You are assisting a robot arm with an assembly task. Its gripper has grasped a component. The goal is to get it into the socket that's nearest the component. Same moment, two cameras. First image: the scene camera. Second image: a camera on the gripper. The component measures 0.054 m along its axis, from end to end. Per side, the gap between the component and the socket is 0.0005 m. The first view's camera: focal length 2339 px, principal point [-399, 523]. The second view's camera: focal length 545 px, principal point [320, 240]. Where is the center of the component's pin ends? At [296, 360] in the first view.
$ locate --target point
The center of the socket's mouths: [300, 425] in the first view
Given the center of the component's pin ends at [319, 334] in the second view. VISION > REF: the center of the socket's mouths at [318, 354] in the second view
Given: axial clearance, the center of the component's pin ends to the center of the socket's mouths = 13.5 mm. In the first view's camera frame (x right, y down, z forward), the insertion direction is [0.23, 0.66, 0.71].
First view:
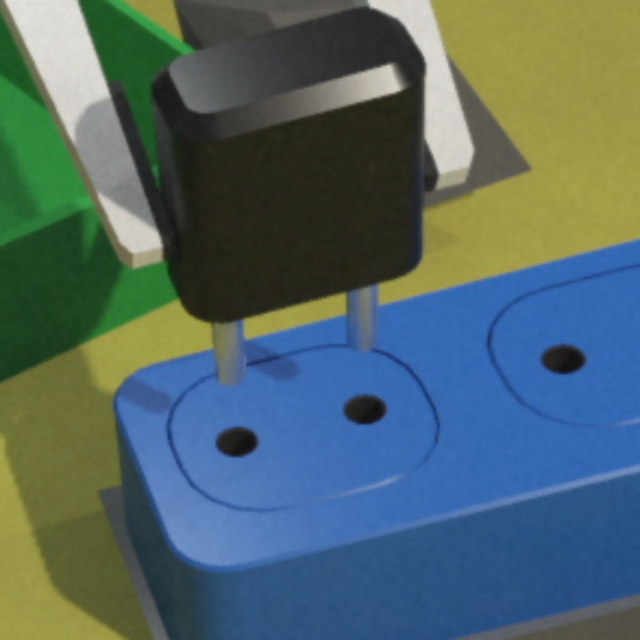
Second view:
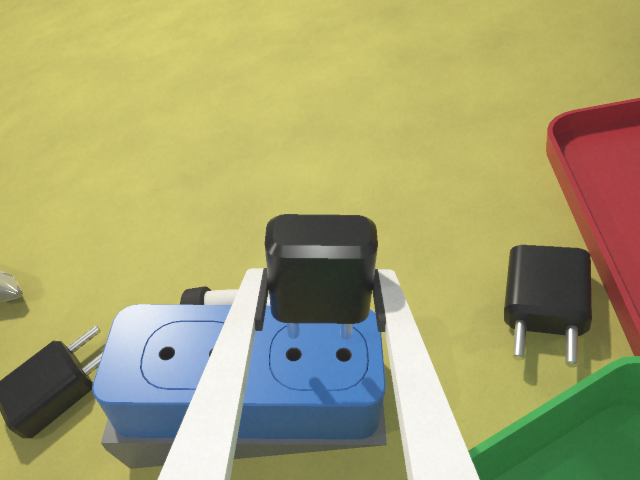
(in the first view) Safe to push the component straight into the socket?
Yes. It's lined up and straight, so push it straight in.
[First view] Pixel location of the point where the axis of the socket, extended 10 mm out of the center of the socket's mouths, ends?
[299, 377]
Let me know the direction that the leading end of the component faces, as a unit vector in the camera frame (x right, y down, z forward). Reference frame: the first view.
[0.24, 0.66, 0.72]
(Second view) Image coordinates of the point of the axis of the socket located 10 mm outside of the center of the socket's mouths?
[318, 339]
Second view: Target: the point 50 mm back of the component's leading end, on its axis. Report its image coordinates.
[321, 239]
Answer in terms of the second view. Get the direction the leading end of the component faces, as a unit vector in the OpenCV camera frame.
[-0.01, 0.69, 0.73]
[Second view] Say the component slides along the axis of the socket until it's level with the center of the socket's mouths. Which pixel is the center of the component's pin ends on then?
[319, 354]
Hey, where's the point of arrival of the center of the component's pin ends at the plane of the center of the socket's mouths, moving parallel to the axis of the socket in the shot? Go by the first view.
[298, 425]
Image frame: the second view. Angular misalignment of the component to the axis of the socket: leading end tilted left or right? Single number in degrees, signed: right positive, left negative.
0
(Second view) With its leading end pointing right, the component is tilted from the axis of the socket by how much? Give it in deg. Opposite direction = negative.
0
